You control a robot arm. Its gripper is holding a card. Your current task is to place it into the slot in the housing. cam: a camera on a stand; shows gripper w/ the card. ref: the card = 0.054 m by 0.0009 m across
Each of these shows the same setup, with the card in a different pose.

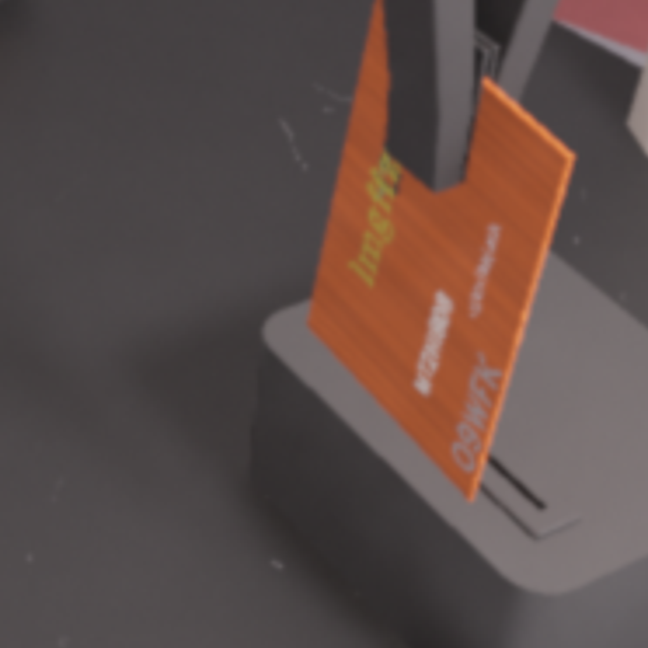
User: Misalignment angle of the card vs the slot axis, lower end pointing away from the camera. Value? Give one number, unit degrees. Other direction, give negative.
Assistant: 4

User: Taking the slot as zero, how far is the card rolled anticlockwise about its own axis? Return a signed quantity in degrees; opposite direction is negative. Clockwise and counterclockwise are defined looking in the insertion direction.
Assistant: 0

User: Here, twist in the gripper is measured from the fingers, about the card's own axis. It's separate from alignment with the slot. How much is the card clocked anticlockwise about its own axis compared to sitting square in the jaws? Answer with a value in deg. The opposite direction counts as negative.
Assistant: 0

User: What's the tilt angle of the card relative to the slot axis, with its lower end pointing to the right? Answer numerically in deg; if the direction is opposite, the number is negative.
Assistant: -4

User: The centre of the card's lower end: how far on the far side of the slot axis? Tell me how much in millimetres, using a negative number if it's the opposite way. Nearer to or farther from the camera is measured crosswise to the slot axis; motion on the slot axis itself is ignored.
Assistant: -15.0
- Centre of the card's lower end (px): x=386, y=409

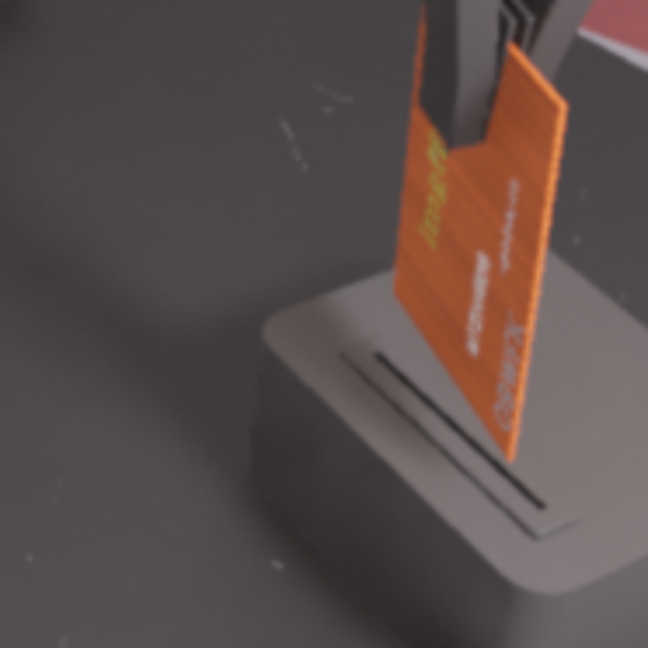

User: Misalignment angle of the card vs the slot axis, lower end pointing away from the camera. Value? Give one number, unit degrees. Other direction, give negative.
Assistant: 2

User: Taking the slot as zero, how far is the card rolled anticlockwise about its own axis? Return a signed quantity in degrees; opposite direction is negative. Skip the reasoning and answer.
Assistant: -13

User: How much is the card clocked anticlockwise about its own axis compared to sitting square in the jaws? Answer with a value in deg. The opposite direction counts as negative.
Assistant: 0

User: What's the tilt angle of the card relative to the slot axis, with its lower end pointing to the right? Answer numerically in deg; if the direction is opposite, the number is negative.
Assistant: 2

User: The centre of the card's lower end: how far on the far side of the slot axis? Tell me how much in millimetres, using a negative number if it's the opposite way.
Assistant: 2.3
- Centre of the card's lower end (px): x=450, y=373

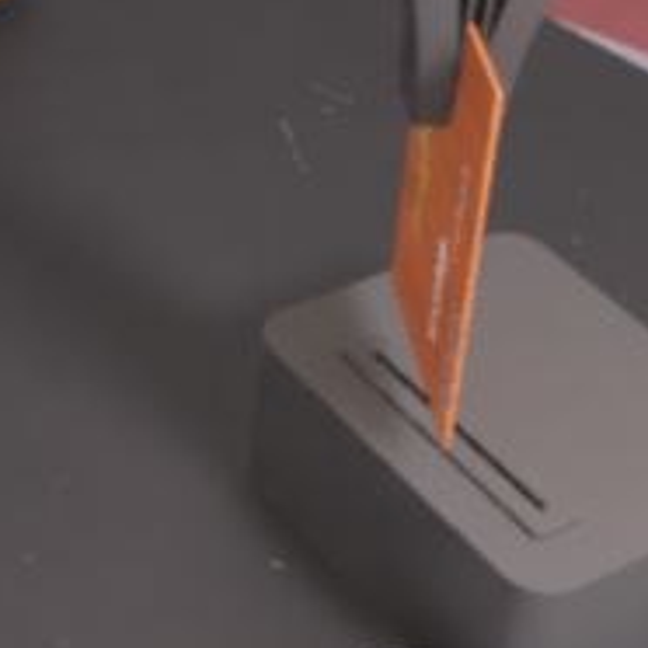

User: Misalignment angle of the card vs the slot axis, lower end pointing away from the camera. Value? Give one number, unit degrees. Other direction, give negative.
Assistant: 1

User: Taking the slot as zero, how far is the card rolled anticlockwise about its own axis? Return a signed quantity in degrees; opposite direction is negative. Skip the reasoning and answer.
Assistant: -27

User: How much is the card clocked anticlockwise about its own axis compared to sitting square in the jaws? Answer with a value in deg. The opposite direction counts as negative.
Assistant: 0

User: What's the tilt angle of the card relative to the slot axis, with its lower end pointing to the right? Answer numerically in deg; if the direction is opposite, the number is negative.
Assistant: 1

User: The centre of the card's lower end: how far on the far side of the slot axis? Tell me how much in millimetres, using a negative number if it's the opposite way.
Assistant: 10.0
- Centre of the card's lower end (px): x=418, y=360

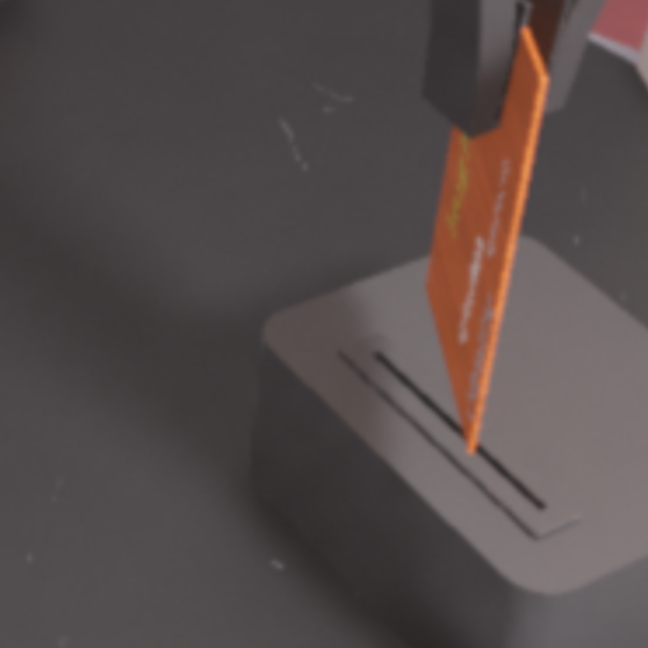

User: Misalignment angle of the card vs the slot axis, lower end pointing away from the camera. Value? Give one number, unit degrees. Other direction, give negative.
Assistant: -2

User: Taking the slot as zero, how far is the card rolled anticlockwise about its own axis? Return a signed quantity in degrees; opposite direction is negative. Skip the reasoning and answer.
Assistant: -30

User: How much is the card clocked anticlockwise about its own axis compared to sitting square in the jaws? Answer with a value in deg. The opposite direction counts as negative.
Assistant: -30

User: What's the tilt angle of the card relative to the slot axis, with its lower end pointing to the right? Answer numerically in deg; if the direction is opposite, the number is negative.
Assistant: 0

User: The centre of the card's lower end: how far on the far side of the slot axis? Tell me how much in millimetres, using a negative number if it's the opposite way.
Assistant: 1.7
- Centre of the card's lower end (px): x=447, y=366

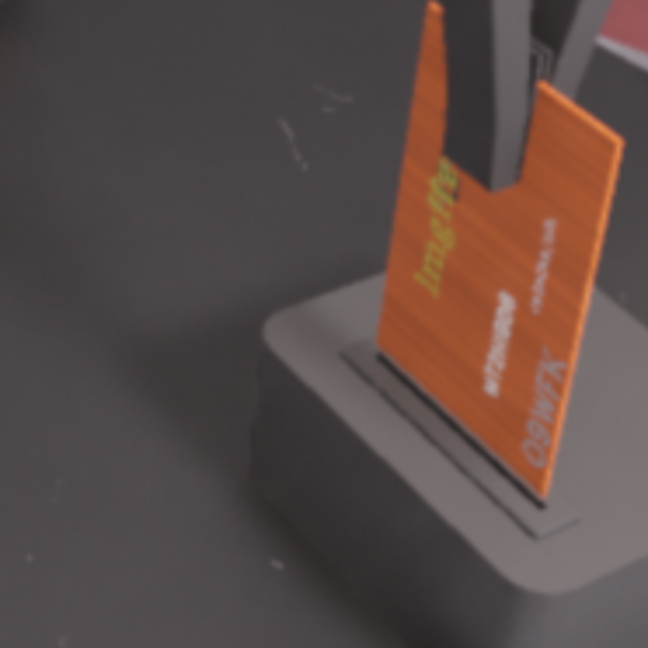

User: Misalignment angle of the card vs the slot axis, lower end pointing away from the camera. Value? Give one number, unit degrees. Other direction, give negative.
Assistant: 0

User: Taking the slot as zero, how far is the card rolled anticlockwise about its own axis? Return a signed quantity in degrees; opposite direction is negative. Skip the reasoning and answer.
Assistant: 0

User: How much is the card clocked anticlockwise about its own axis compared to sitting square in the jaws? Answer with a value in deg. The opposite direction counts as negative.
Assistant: 0

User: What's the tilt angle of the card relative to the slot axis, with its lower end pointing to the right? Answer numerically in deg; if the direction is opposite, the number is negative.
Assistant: 0

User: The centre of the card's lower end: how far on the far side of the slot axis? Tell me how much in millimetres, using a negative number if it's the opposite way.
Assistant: 0.0
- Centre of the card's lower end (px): x=457, y=417

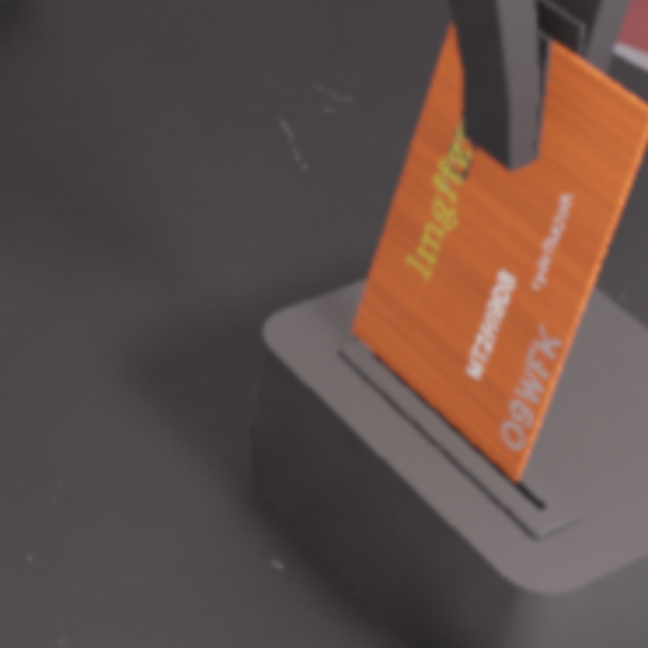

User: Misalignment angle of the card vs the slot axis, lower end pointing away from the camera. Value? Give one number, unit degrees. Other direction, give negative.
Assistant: -8

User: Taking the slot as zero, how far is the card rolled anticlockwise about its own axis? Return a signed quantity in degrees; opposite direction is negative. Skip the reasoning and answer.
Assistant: 1

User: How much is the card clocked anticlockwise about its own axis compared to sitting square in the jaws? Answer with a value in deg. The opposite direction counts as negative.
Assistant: 0

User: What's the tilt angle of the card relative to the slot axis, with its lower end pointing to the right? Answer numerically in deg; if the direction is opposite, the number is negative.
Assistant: -8

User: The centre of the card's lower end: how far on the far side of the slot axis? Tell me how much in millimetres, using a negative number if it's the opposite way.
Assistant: 5.8
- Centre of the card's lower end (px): x=431, y=403
